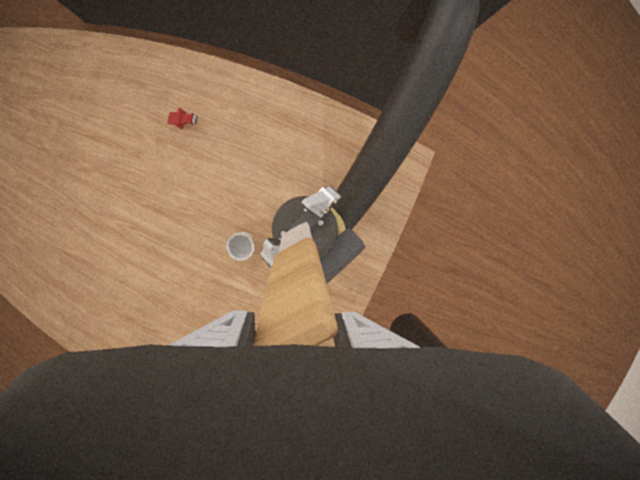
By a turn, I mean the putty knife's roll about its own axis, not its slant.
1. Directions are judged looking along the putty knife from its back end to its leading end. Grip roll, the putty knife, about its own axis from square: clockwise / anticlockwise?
anticlockwise
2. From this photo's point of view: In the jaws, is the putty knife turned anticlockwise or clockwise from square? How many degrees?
anticlockwise, 31°
